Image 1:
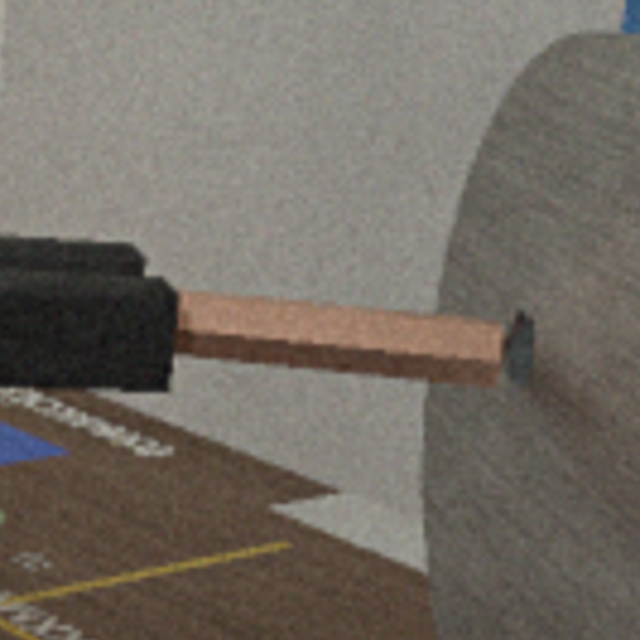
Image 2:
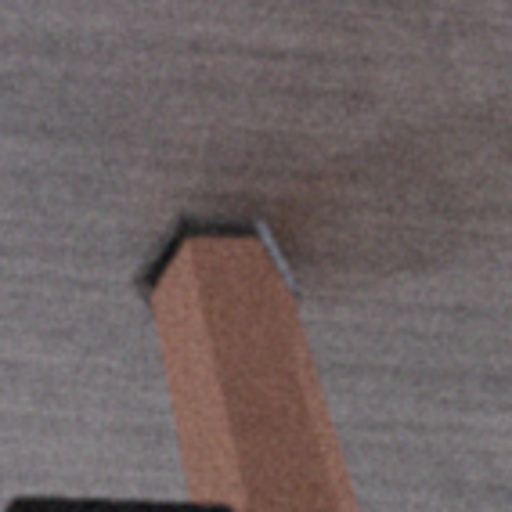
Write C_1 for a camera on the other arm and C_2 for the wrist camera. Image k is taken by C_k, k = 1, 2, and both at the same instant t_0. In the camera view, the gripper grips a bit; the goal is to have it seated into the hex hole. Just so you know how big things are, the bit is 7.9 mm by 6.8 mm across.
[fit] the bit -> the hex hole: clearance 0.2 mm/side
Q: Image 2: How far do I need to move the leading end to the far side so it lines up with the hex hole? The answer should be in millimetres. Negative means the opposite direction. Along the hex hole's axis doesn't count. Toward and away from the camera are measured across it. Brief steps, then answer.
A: Image 2: leading end at (221, 292), hex hole at (216, 286)
Image 1: leading end at (500, 354), hex hole at (520, 352)
Let g be the gap along the axis, d the offset away from image 2's camera, and s the offset to the right in image 2
s ≈ 0.4 mm
In image 2 it looks 0.2 mm out along the axis: 0.38 g + 0.92 d = 0.2
In image 1 it looks 2.1 mm out along the axis: 0.94 g - 0.16 d + 0.3 s = 2.1
Solving: g = 2.0 mm, d = -0.6 mm
So: +0.6

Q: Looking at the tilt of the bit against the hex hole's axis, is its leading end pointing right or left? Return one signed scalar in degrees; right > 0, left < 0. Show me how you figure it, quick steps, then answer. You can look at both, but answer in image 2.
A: Leading end at (221, 292)
20 mm back along its center line: (259, 443)
If it were straight, that would be at (178, 439)
The difference has a component of 79.3 px right
At about 20.28 px/mm, that's 79.3 / 20.28 = 3.9 mm
Its back end leans asin(3.9 / 20) = 11° that way, so its leading end points left
So: -11

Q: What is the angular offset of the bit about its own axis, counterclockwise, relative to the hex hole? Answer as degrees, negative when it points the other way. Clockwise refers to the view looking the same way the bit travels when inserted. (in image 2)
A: +2

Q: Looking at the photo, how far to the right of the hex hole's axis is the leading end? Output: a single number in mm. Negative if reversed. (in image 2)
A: +0.4
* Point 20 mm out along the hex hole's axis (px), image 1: (340, 343)
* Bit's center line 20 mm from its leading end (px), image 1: (315, 335)
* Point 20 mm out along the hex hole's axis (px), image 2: (173, 431)
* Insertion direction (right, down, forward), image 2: [-0.03, -0.43, 0.90]
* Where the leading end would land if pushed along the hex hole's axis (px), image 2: (225, 278)
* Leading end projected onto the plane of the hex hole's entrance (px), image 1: (518, 355)

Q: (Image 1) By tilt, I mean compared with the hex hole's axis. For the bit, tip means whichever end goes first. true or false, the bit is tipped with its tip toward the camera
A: true

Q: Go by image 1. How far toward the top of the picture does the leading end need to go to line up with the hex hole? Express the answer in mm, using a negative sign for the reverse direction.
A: +0.4
